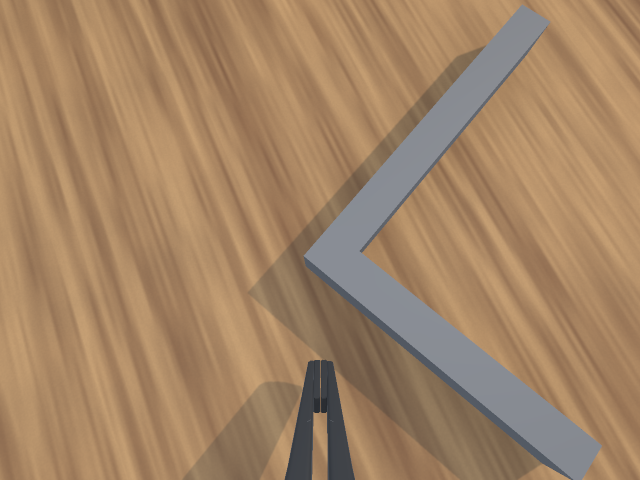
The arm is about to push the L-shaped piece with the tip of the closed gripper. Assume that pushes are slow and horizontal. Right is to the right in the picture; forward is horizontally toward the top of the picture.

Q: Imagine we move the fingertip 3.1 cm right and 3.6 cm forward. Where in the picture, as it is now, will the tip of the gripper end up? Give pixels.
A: (400, 268)

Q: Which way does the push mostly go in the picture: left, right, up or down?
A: up

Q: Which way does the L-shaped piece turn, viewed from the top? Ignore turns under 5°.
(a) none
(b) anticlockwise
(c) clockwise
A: a
